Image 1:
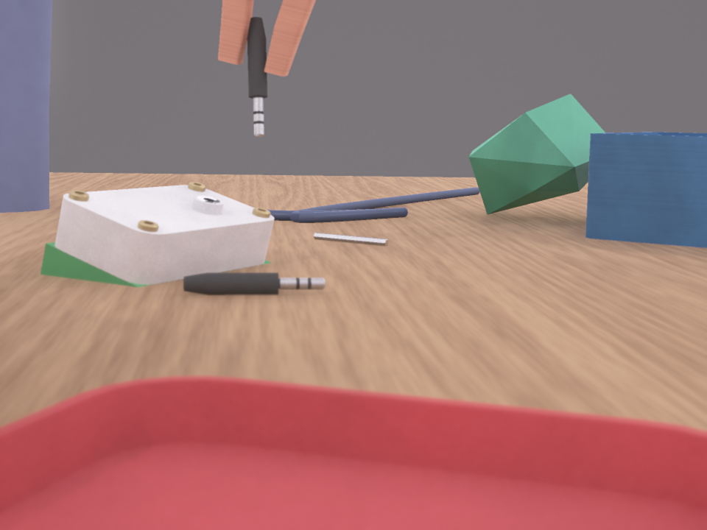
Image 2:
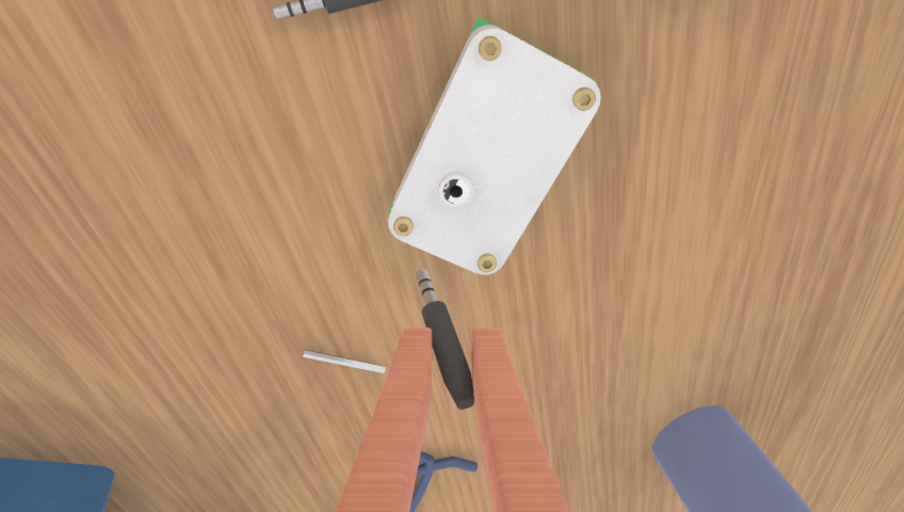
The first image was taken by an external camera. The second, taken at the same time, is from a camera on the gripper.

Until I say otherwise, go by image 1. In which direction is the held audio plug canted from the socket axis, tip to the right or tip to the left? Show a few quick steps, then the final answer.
Tip at [259, 136]
30 mm back along its center line: [256, 52]
If it were straight, that would be at [277, 52]
The difference has a component of 19.8 px to the left
At about 2.88 px/mm, that's 19.8 / 2.88 = 6.9 mm
Its tail end leans asin(6.9 / 30) = 13° that way, so its tip points to the right
So: Right
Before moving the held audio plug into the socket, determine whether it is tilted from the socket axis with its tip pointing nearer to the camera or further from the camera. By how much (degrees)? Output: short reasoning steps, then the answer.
If it were straight, the held audio plug would be seen about 80° from end-on
It's seen about 99° from end-on
Its tail end leans 99 - 80 = 19° further from the camera, so its tip points nearer to the camera
So: 19° nearer
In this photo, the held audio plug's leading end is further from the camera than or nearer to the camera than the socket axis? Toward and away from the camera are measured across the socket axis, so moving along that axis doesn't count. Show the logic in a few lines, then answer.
Image 1: tip at [259, 136], socket at [208, 199]
Image 2: tip at [421, 272], socket at [456, 191]
Let g be the gap along the axis, d the offset away from image 1's camera, and s the offset to the right in image 1
s ≈ 12.4 mm
In image 1 it looks 25.6 mm out along the axis: 0.97 g + 0.24 d = 25.6
In image 2 it looks 22.0 mm out along the axis: 0.35 g + 0.93 d + 0.14 s = 22.0
Solving: g = 23.2 mm, d = 13.1 mm
So: Further
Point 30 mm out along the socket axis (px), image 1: [226, 115]
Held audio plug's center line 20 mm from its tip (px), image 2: [440, 327]
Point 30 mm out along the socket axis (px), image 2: [457, 233]
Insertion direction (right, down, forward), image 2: [0.00, -0.46, 0.89]
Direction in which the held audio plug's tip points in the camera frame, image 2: [-0.28, -0.67, 0.68]
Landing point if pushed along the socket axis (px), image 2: [424, 236]
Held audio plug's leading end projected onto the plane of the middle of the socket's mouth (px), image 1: [245, 198]
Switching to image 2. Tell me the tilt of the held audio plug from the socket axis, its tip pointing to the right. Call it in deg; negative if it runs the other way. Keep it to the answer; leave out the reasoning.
-17
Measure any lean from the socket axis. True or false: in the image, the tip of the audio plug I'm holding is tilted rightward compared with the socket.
False
